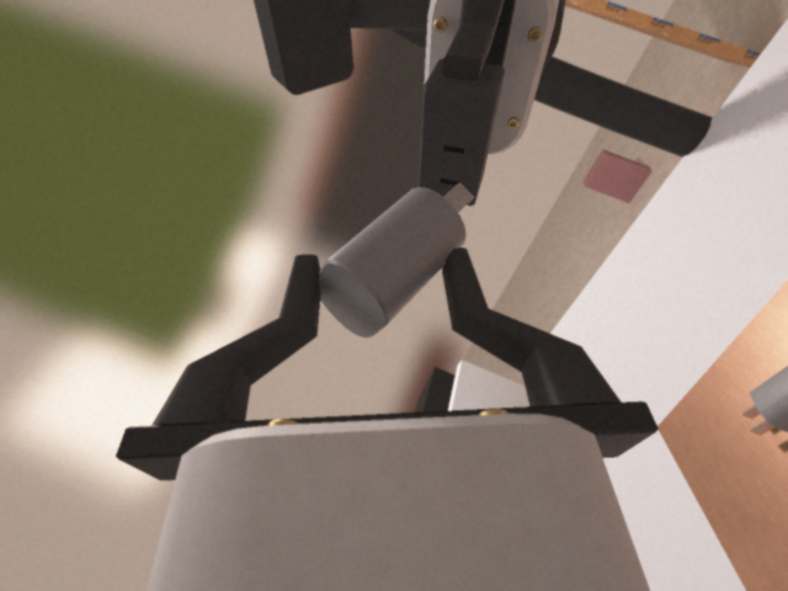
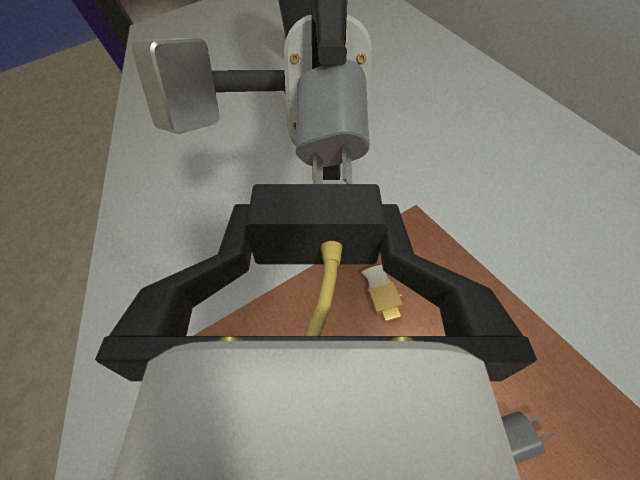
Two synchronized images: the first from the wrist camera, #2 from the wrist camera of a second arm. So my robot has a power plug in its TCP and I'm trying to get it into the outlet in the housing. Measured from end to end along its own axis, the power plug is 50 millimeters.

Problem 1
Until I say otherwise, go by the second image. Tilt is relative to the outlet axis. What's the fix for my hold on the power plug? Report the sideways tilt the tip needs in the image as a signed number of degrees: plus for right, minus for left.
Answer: 2°
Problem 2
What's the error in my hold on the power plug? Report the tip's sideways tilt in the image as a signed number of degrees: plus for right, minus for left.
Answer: -2°
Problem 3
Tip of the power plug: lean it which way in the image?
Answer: Right
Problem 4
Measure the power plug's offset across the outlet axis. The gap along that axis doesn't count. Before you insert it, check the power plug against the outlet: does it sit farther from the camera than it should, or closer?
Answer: Farther
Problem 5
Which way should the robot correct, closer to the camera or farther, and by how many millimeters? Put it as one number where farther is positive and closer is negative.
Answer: -5.1 mm
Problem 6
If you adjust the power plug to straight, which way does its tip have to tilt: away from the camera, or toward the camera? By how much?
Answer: Toward the camera, 21 degrees
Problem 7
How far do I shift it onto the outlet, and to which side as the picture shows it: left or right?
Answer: 1.3 mm to the left
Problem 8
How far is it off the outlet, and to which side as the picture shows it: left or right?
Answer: 1.3 mm to the right
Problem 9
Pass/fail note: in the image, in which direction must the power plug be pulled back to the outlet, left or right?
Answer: Left
